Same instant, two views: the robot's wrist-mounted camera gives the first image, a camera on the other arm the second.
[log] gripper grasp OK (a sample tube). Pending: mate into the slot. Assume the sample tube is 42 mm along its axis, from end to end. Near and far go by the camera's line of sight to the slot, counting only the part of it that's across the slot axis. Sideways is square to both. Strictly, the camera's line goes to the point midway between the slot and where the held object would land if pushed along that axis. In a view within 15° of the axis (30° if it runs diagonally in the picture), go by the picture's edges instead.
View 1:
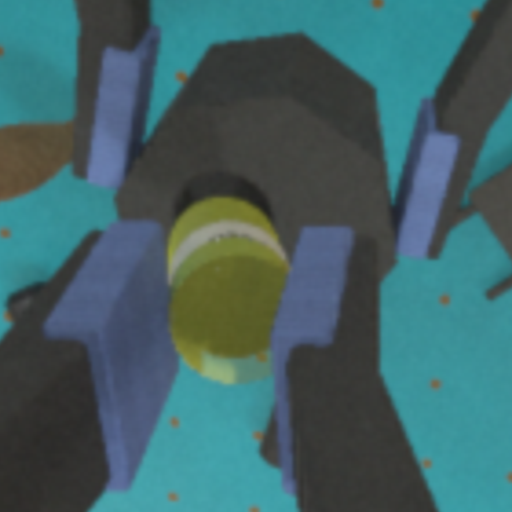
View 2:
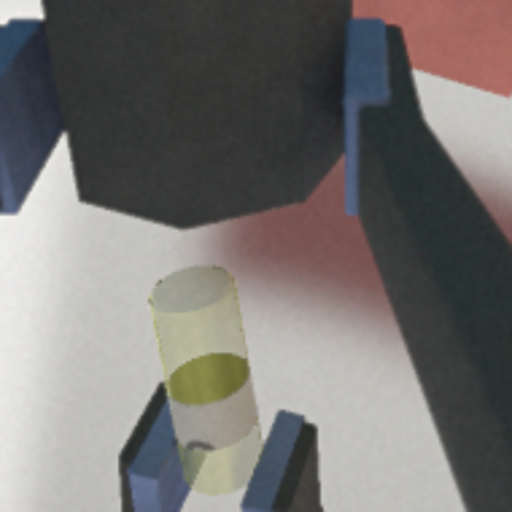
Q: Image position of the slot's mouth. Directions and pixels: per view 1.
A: (223, 219)
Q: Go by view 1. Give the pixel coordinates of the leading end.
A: (223, 248)
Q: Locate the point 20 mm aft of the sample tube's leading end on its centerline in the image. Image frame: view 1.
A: (230, 278)
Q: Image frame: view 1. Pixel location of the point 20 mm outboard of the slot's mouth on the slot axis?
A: (211, 261)
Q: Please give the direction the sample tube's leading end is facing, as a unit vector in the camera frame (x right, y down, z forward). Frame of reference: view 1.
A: [-0.27, -0.28, 0.92]
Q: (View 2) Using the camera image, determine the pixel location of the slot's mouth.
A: (174, 146)
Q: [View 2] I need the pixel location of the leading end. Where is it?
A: (191, 284)
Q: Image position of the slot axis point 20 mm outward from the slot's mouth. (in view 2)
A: (184, 235)
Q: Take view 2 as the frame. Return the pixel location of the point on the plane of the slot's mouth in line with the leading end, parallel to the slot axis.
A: (176, 163)
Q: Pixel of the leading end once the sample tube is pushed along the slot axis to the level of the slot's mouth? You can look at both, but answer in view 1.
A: (239, 192)
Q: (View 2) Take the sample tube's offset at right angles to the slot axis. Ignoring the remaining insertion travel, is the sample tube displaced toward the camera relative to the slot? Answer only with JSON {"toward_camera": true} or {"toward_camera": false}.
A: {"toward_camera": true}
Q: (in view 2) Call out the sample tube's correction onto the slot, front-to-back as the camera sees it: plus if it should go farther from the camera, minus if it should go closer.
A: +6.0 mm
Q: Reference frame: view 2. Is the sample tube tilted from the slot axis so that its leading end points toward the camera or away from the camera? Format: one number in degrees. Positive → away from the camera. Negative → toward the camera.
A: +12.3
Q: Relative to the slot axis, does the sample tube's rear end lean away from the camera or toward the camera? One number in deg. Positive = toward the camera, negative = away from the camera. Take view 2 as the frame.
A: +12.3
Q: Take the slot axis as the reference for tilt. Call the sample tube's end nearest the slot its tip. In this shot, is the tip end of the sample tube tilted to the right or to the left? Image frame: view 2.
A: It's tilted to the left.
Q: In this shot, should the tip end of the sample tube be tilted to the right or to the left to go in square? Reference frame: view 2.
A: It should be tilted to the right.
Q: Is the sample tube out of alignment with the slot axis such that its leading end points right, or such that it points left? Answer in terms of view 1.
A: Left
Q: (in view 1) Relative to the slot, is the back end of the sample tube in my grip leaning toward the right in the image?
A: Yes
